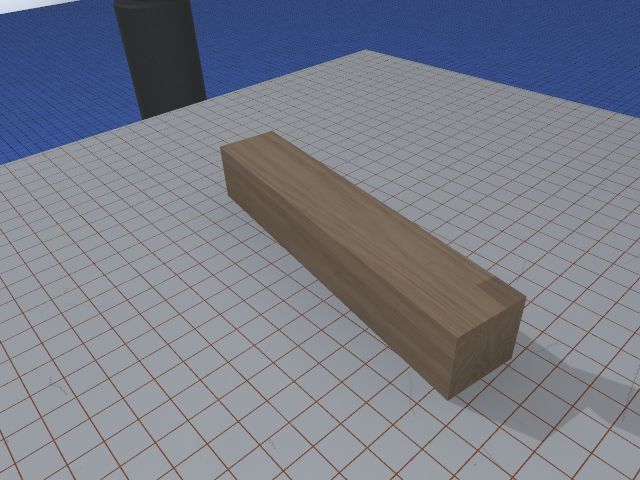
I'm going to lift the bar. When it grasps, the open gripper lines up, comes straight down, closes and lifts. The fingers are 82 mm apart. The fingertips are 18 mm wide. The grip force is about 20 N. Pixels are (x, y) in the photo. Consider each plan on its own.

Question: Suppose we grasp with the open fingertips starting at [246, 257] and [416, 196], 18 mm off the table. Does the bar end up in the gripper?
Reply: Yes.

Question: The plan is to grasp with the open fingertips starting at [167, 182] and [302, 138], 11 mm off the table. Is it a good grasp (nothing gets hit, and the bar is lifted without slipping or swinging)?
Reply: No

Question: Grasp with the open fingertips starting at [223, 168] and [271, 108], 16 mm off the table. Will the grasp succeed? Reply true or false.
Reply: false

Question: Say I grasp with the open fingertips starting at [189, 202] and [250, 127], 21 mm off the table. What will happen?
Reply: A finger catches its edge, and pushes it aside.

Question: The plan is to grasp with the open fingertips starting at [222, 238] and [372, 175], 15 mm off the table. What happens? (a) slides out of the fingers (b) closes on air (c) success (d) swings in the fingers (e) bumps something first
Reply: c

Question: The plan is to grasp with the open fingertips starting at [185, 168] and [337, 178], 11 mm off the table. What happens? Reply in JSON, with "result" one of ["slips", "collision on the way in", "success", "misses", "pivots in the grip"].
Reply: {"result": "slips"}
